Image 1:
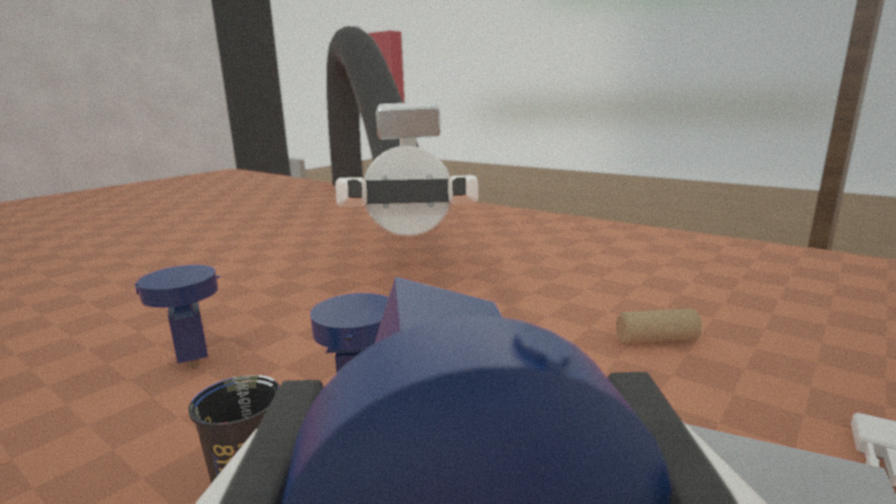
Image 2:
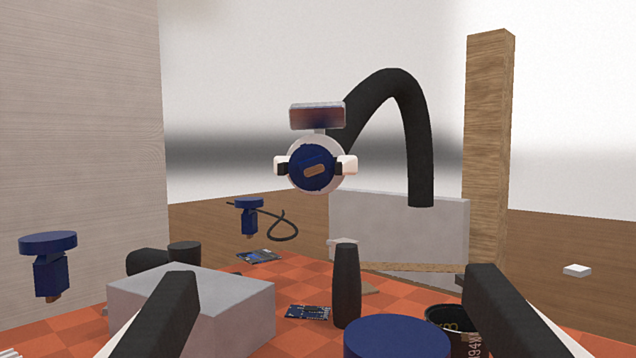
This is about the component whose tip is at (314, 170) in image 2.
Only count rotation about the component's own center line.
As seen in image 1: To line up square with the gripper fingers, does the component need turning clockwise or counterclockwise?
counterclockwise
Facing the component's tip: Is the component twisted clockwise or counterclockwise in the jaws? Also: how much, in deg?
counterclockwise, 19 degrees
